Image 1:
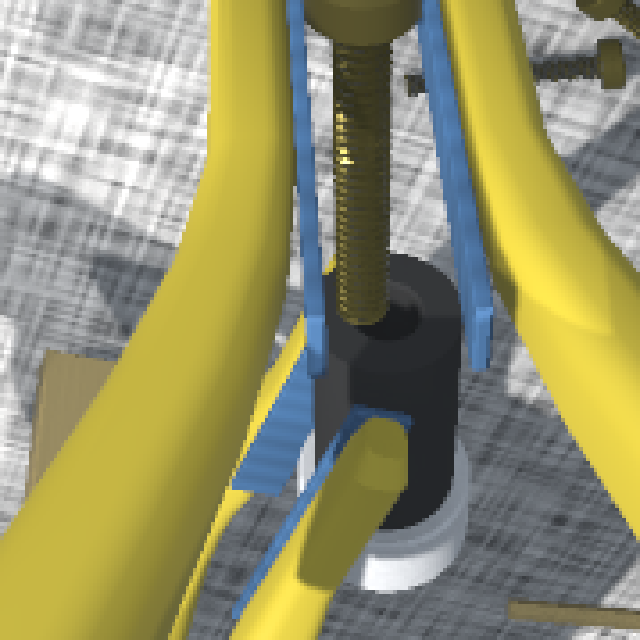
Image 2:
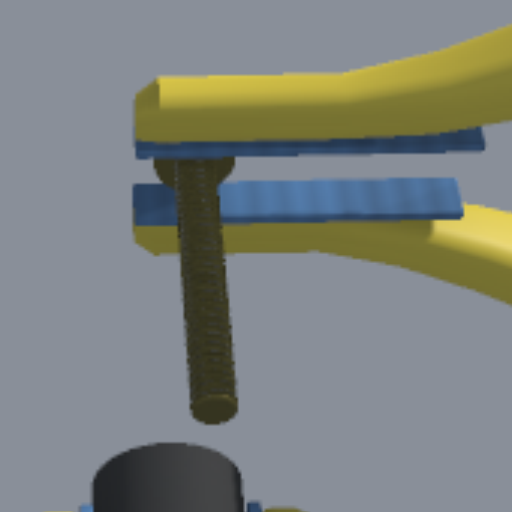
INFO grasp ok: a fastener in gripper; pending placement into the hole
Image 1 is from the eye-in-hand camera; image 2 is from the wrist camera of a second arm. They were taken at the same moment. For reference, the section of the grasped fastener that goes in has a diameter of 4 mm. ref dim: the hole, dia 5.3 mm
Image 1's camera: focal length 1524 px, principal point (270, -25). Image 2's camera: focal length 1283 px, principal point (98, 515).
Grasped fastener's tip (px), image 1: (361, 306)
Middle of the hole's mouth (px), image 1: (386, 310)
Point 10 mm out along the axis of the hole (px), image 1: (388, 223)
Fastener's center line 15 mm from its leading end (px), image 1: (361, 162)
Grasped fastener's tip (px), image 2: (214, 412)
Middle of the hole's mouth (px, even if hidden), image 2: (166, 485)
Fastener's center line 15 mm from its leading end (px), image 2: (203, 273)
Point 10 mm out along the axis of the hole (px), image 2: (161, 386)
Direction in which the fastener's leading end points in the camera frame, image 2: [0.02, 0.85, -0.53]
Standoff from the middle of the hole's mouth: 5.5 mm
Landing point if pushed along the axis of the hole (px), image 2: (219, 468)
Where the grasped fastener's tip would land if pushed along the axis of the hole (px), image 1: (361, 353)

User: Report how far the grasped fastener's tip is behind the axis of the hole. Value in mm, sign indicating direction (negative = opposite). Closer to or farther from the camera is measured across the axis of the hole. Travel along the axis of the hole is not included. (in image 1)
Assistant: -4.2

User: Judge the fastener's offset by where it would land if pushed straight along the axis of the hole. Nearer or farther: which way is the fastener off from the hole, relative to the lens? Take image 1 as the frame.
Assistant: Nearer

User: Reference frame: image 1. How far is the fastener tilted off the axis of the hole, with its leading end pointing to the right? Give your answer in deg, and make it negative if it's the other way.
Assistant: 0.0

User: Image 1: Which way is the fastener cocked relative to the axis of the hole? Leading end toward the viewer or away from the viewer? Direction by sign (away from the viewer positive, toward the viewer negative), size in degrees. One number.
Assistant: 0.0

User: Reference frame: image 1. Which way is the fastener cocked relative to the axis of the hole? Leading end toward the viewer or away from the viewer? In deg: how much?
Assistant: 0.0°

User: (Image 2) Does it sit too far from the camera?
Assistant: No.

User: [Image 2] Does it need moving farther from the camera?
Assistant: Yes.
